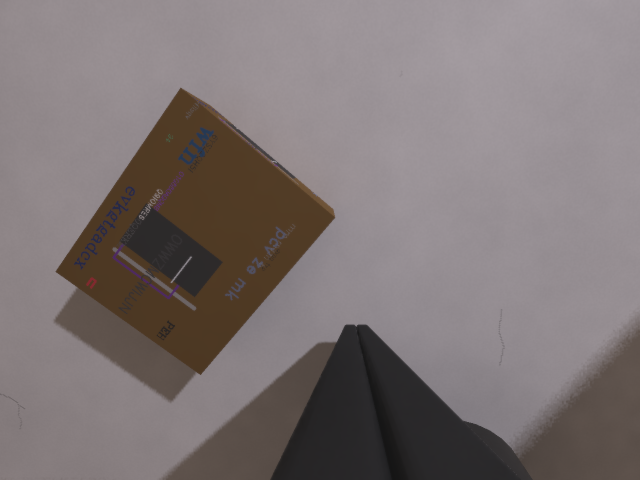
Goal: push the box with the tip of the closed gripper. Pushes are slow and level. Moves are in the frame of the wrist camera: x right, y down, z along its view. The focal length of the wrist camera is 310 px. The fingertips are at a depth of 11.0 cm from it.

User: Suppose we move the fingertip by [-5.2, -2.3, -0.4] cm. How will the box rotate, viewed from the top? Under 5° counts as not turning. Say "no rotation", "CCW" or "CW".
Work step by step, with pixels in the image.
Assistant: The push goes from [355, 339] to [206, 276].
In the image, it goes mostly left.
The center of mass is at [205, 237].
The push's line passes below the center of mass.
Pushing left, below the center of mass, turns it clockwise.
Answer: CW

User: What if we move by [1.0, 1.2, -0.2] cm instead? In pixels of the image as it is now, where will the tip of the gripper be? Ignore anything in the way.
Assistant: [384, 375]
